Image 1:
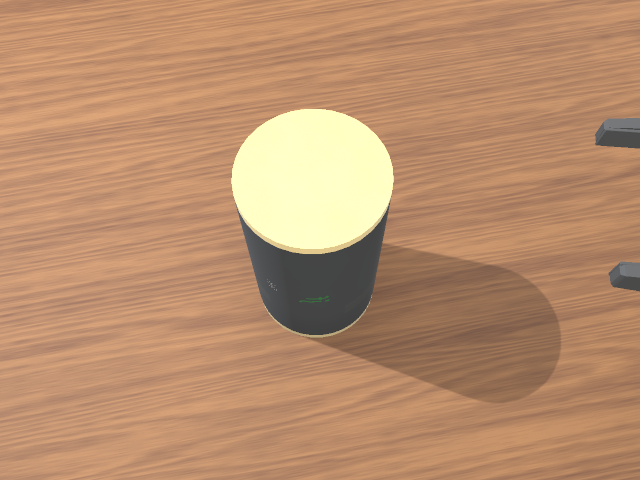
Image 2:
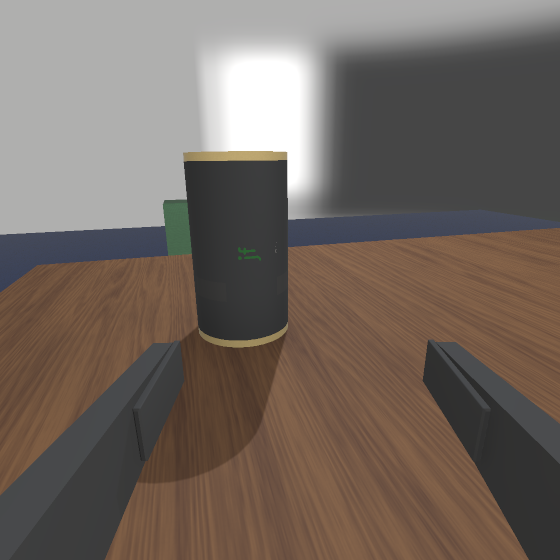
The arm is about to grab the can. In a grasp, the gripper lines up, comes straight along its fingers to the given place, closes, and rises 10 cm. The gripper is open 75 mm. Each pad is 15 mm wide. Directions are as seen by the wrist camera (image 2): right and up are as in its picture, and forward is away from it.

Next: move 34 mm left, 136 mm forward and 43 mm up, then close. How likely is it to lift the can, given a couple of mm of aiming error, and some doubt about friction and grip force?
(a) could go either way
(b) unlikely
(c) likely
c

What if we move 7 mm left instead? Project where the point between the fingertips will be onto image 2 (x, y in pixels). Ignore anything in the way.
[279, 360]

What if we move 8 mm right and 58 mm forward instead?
[313, 333]

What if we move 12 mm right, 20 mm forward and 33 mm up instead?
[331, 258]

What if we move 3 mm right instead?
[312, 360]

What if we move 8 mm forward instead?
[301, 355]

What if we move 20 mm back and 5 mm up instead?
[308, 360]

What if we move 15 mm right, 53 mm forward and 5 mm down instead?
[329, 344]

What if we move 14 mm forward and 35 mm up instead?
[300, 250]
